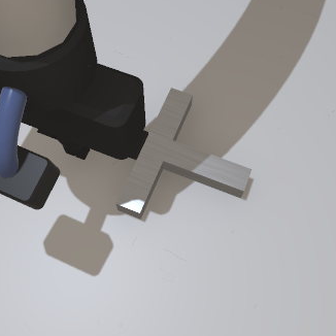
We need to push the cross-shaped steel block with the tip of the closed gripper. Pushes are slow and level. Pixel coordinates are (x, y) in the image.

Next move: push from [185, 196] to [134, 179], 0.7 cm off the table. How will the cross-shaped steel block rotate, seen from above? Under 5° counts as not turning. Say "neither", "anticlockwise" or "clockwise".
clockwise
